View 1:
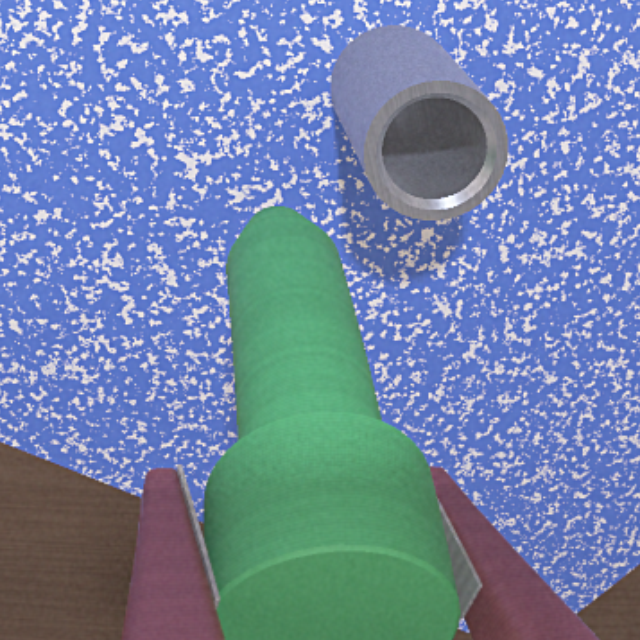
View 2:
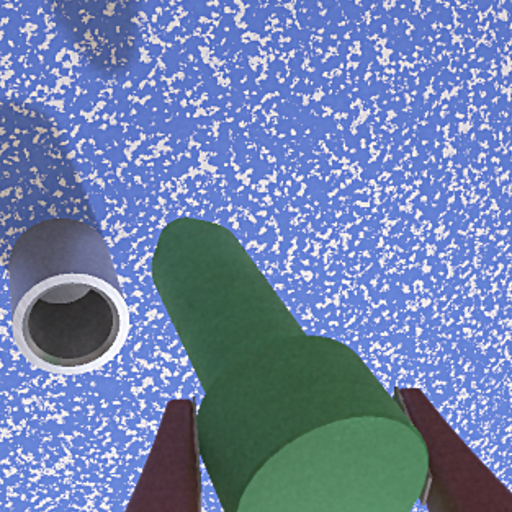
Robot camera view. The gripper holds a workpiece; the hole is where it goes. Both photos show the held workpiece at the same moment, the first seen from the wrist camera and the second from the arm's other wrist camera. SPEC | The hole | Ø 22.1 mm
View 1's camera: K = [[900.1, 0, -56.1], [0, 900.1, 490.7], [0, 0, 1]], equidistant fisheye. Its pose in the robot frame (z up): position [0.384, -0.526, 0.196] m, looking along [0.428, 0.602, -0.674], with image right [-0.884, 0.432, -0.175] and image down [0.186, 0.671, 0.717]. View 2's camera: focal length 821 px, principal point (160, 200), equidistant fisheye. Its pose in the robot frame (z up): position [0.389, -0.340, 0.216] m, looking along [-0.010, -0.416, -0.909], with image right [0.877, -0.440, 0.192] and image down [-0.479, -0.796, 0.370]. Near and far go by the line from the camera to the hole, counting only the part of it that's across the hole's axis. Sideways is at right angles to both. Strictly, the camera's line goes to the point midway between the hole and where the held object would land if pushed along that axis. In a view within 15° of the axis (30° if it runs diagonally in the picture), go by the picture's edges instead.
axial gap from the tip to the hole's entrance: 3.0 mm
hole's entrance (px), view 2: (71, 325)
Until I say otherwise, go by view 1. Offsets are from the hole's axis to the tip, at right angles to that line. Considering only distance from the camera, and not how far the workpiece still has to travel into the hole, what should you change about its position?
Move it closer to the camera
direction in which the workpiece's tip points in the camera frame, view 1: [0.20, -0.71, 0.67]
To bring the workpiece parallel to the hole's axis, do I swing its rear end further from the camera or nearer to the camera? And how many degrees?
further, 1 degree
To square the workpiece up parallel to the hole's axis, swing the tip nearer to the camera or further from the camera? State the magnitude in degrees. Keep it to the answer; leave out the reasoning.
nearer, 1 degree
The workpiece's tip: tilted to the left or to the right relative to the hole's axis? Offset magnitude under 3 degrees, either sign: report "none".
none
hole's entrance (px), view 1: (437, 153)
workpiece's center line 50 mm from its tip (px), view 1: (305, 395)
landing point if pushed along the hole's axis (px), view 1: (275, 226)
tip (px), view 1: (277, 234)
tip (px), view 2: (183, 241)
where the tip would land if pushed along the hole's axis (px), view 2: (180, 236)
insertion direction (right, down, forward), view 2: [-0.19, -0.37, 0.91]
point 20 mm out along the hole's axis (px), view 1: (467, 201)
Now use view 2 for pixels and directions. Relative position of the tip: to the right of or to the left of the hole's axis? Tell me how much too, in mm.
right, 33.4 mm
